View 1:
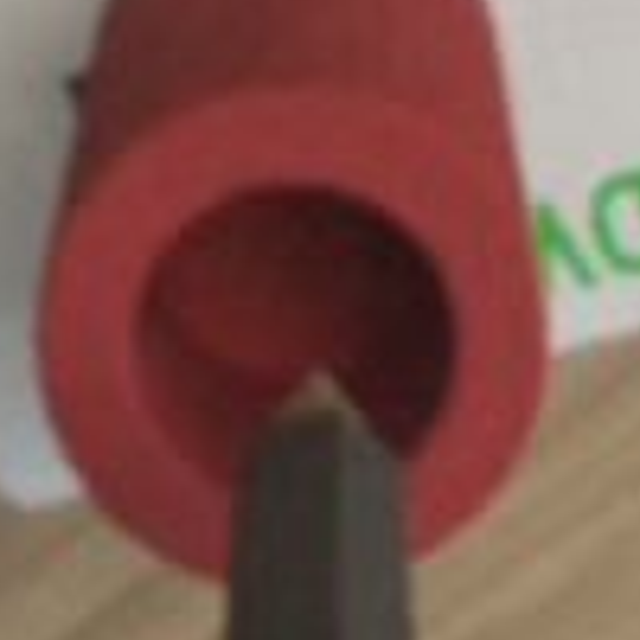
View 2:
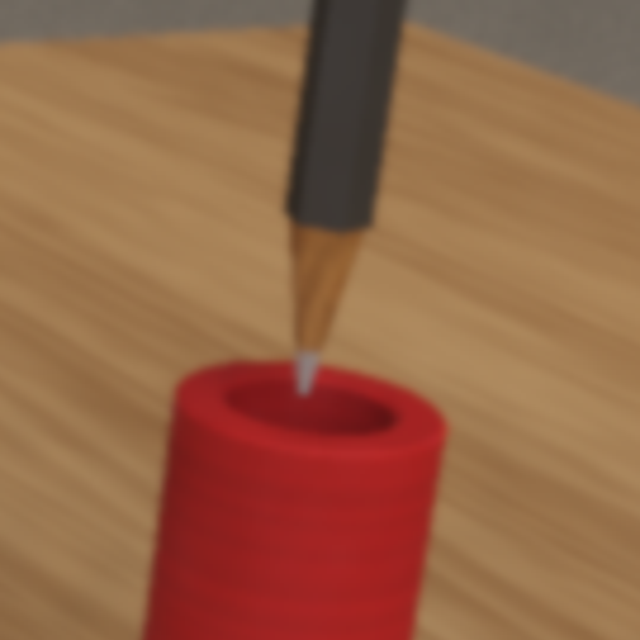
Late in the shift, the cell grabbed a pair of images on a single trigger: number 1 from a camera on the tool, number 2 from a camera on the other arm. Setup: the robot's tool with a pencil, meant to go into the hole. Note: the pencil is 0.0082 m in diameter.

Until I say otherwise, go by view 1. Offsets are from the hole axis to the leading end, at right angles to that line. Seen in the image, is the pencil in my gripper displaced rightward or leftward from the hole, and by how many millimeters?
Rightward, 1 mm
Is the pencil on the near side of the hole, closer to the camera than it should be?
No
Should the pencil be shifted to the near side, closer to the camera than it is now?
Yes
